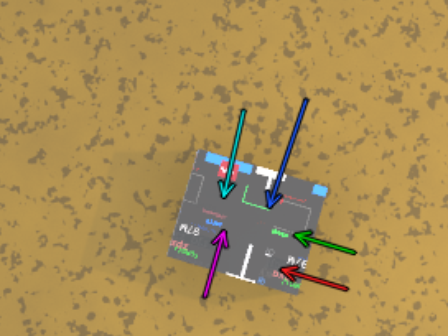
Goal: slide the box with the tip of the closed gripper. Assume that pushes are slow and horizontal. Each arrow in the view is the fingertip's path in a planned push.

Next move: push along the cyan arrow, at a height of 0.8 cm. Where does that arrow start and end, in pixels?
From (243, 110) to (223, 196)

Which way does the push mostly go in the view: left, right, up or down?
down

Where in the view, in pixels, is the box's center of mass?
(245, 221)

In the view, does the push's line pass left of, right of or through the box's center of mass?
Left of it

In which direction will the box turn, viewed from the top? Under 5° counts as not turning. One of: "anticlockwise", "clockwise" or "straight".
anticlockwise
